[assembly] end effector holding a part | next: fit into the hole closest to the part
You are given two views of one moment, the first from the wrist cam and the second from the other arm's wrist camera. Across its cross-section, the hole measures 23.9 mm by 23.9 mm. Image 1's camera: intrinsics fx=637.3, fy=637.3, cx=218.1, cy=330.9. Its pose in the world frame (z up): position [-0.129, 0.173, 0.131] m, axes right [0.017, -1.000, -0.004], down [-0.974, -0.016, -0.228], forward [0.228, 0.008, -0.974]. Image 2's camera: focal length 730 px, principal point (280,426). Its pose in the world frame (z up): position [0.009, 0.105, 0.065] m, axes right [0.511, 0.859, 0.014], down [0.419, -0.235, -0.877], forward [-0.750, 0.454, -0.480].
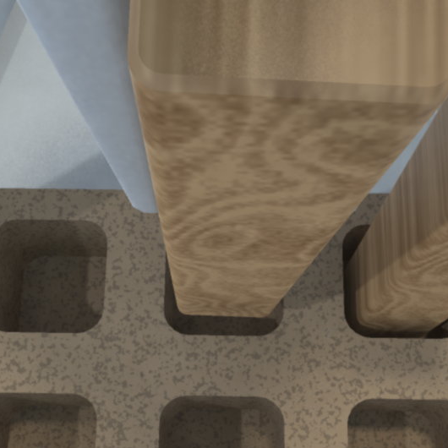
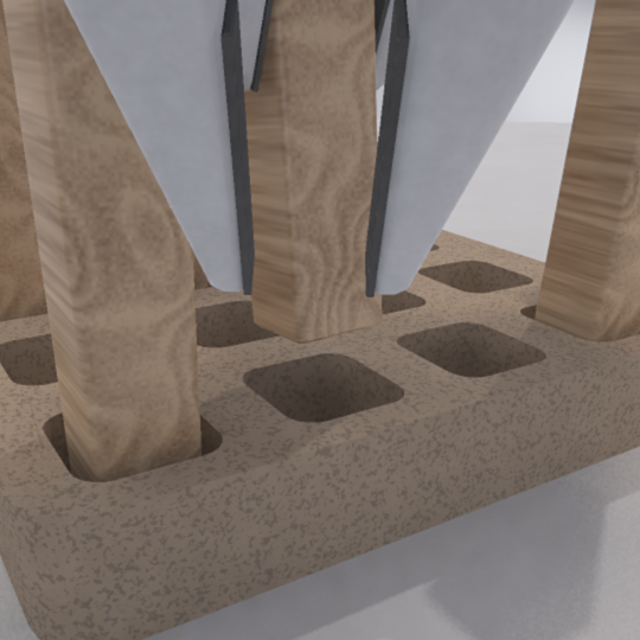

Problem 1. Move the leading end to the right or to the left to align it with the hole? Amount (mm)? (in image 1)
Left, 0.2 mm
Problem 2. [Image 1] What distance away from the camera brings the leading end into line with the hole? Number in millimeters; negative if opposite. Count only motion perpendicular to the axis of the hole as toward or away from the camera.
2.0
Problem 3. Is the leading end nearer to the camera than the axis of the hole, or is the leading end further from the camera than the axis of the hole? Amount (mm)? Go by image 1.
Nearer, 2.0 mm
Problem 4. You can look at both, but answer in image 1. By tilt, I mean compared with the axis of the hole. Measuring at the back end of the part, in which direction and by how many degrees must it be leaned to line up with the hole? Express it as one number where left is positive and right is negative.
+2°
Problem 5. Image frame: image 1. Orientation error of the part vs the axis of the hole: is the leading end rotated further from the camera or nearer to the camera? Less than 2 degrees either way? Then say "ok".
Further
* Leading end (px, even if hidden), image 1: (225,270)
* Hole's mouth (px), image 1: (224,277)
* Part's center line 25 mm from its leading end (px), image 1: (233,234)
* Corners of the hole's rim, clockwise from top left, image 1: (167,221), (283,223), (283,336), (162,334)
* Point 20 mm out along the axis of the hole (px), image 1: (224,241)
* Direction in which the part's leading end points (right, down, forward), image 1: [-0.03, 0.11, 0.99]
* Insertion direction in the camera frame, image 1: [0.00, 0.23, 0.97]
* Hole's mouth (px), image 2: (321,384)
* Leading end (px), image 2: (316,324)
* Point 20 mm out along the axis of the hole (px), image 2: (326,275)
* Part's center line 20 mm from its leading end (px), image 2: (309,205)
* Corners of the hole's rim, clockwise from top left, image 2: (231,373), (338,349), (416,396), (301,428)
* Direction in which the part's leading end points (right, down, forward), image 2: [0.08, 0.91, 0.41]
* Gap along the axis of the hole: 10.8 mm
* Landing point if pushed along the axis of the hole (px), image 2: (314,380)
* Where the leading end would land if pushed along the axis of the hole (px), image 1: (225,287)
